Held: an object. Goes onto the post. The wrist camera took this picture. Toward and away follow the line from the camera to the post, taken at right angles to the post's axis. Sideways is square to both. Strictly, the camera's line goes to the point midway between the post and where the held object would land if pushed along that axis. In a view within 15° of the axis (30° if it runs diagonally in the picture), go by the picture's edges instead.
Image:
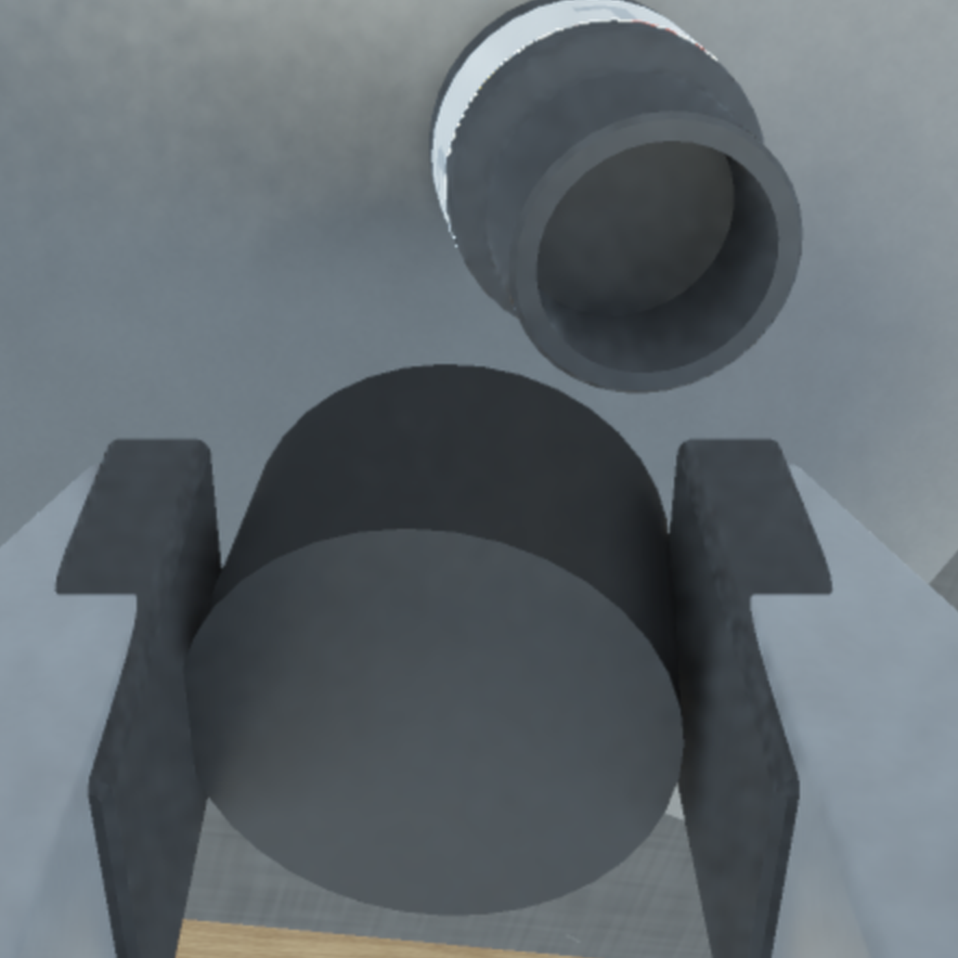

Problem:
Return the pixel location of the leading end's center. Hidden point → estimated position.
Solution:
(458, 548)
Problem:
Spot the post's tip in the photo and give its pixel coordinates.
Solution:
(658, 261)
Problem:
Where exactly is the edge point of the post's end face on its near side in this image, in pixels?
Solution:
(610, 133)
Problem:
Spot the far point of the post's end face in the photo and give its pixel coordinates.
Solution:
(701, 377)
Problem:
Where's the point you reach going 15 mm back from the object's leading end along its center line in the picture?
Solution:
(435, 685)
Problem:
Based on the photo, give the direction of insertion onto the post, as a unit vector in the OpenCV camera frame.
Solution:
[-0.12, -0.47, 0.87]
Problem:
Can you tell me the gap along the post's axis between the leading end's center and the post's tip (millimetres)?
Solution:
17.9 mm
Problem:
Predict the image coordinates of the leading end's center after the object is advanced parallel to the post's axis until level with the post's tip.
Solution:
(429, 429)
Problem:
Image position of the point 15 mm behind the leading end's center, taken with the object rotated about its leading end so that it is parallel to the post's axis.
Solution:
(490, 681)
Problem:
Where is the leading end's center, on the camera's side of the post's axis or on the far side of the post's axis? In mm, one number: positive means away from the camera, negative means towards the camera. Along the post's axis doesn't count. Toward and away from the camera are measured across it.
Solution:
5.6
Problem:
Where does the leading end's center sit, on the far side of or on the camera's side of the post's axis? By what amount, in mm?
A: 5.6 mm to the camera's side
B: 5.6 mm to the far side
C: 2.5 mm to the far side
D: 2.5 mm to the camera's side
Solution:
B
